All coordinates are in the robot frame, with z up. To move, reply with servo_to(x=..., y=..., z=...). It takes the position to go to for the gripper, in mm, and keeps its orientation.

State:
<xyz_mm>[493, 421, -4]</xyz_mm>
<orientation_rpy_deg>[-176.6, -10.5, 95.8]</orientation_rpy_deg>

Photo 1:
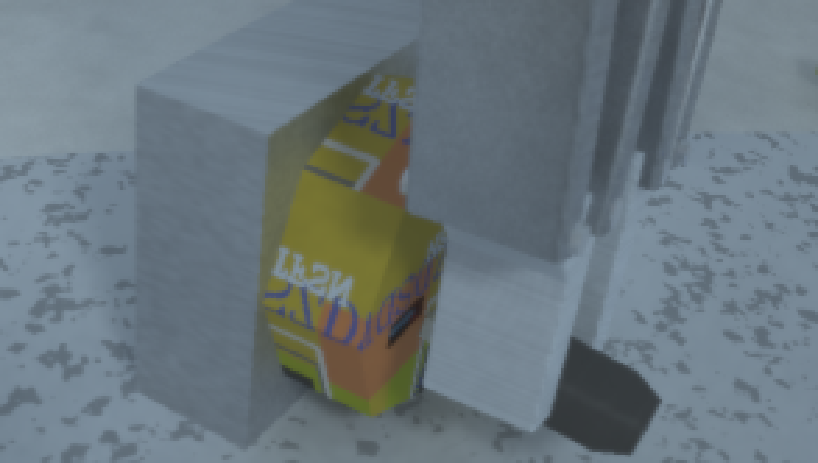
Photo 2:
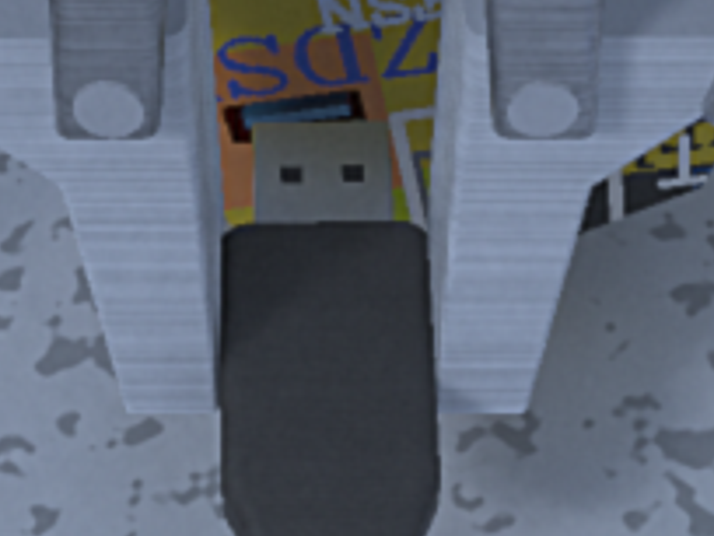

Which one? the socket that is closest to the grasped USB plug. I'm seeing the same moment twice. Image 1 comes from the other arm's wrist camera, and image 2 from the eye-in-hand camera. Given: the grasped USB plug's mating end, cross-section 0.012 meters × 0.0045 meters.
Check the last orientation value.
[-176.6, -10.5, 95.8]

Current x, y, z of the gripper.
[493, 421, -4]
